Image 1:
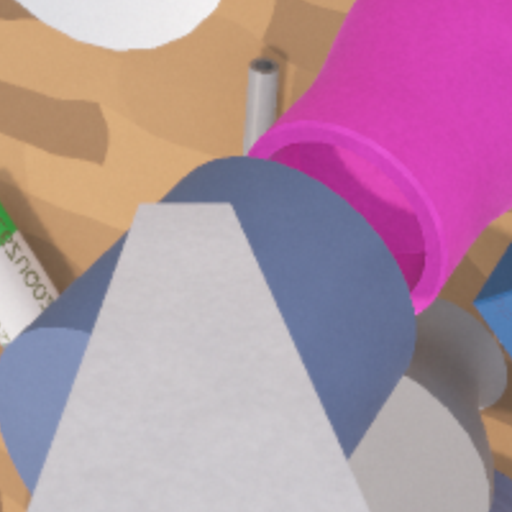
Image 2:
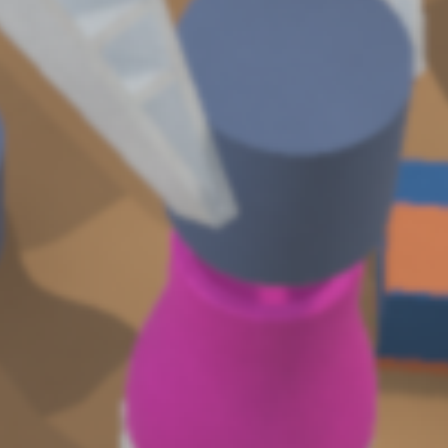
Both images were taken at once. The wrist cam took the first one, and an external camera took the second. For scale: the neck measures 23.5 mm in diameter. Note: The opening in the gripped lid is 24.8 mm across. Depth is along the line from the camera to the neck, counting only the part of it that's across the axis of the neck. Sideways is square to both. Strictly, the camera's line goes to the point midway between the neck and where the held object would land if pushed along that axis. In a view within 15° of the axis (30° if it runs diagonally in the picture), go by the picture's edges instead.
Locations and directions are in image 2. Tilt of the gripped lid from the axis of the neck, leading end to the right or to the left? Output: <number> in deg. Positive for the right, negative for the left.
0
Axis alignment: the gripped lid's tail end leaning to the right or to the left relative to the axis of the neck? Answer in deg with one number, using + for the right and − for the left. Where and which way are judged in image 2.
0
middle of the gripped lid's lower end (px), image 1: [284, 279]
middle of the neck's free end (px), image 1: [336, 225]
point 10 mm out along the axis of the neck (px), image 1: [289, 280]
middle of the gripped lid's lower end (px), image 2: [277, 192]
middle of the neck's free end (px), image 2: [268, 237]
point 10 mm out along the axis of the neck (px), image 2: [273, 190]
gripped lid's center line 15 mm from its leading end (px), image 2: [285, 118]
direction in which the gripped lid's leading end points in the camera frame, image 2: [0.06, 0.63, 0.77]
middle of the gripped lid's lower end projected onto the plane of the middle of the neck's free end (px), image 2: [271, 240]
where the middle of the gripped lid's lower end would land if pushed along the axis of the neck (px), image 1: [332, 223]
